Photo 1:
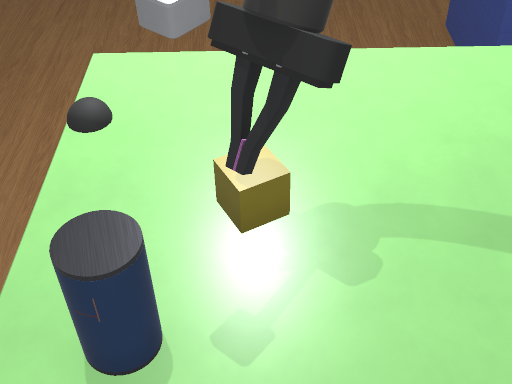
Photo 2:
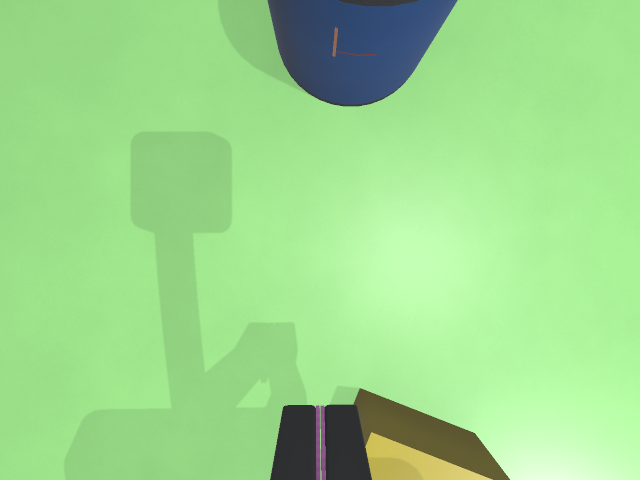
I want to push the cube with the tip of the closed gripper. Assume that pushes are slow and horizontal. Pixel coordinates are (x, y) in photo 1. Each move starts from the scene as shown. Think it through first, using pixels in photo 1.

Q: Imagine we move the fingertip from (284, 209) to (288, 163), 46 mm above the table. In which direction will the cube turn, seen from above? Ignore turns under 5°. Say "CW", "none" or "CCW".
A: Center of mass: (251, 187)
Looking along the push, its line passes 36 mm right of the center of mass.
Pushing on the right turns it counterclockwise.
Answer: CCW

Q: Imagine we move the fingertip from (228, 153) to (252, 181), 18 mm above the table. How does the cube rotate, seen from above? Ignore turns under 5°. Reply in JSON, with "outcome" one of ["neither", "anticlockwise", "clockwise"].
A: Center of mass: (251, 187)
Looking along the push, its line passes 11 mm left of the center of mass.
Pushing on the left turns it clockwise.
Answer: {"outcome": "clockwise"}

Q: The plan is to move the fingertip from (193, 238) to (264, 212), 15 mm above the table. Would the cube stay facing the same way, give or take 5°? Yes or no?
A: Center of mass: (251, 187)
Looking along the push, its line passes 26 mm right of the center of mass.
Pushing on the right turns it counterclockwise.
Answer: No
